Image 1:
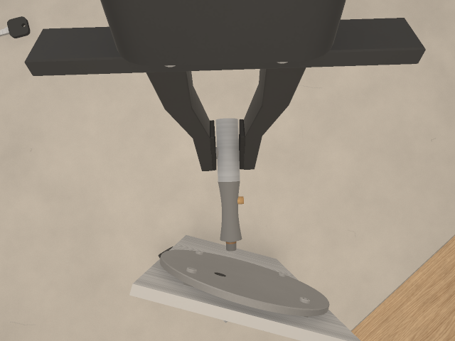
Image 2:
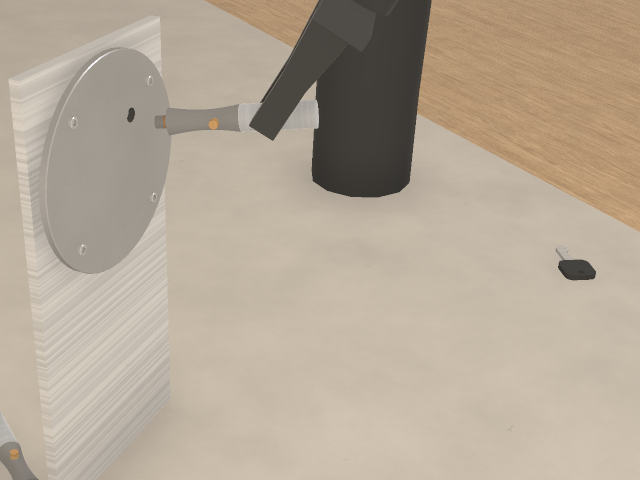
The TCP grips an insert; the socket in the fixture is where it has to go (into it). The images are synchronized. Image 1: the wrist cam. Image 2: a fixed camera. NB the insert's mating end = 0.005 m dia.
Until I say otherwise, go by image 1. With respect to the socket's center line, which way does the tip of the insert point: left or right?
Right
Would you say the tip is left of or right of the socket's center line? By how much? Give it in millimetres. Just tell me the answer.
Right, 2.3 mm
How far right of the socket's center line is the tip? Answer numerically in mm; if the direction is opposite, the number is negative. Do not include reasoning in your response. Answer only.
2.3
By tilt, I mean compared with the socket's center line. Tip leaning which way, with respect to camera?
Away from the camera.
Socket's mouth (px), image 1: (220, 274)
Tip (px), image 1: (231, 249)
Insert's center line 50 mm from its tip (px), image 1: (227, 147)
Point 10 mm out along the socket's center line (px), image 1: (225, 254)
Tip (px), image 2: (156, 122)
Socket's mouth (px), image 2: (130, 115)
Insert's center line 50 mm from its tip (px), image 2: (282, 115)
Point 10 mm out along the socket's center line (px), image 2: (153, 119)
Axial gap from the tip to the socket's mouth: 12.7 mm
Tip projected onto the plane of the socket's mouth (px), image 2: (127, 116)
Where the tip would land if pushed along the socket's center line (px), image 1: (224, 275)
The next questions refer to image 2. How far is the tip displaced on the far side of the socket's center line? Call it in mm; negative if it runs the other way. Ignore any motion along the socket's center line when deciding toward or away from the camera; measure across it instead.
-2.2
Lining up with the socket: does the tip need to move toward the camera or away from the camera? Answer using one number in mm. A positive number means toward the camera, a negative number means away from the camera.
-2.2
